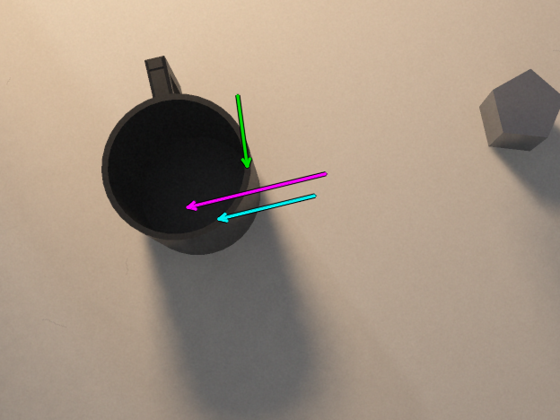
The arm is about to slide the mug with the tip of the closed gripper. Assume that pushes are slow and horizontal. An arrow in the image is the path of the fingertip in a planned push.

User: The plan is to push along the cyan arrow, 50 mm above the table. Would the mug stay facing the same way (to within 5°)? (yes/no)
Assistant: no
